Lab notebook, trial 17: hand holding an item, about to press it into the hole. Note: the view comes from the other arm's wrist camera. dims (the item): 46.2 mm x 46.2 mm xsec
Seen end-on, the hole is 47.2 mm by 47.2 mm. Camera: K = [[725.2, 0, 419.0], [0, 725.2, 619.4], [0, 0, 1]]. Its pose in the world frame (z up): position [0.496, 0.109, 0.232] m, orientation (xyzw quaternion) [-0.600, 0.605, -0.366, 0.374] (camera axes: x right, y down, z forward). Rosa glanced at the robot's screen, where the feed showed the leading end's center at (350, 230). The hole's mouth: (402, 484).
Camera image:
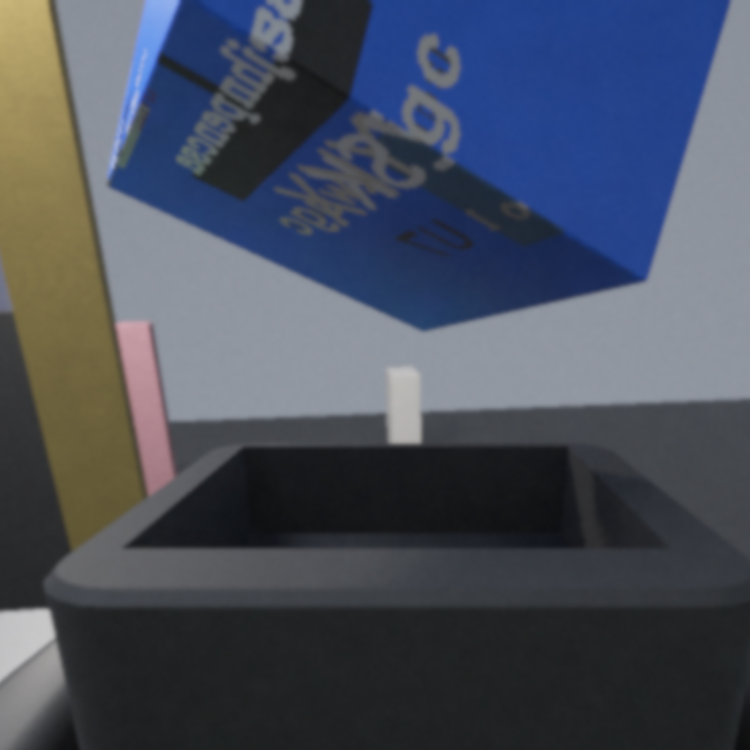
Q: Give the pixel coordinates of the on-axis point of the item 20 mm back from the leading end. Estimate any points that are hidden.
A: (398, 41)
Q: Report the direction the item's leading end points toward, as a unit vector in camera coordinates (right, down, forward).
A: [-0.27, 0.96, 0.11]
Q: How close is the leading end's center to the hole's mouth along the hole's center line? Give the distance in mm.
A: 27 mm
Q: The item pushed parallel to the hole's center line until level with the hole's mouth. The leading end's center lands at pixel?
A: (358, 469)
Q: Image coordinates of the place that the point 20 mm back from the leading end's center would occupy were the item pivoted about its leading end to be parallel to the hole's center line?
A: (342, 2)
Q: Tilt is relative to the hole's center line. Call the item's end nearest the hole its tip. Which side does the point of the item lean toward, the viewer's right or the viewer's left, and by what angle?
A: The viewer's left, 17°
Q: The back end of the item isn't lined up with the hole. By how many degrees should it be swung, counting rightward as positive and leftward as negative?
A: -17°
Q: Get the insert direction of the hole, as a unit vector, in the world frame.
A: [-0.05, 0.01, -1.00]
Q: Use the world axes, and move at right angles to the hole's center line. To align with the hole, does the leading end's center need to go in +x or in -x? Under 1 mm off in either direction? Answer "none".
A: -x
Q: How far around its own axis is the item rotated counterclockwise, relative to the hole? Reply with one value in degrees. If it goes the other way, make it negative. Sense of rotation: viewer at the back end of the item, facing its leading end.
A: 27
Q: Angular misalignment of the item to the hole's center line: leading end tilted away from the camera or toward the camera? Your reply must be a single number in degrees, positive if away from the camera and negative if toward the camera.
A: -17
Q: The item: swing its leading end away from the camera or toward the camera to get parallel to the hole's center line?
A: Away
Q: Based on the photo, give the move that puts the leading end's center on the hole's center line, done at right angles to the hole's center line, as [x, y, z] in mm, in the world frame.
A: [-7.9, -5.6, 0.3]
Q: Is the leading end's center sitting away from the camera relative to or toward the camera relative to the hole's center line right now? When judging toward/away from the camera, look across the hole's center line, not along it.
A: Away
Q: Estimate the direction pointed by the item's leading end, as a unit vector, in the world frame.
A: [-0.34, 0.28, -0.90]
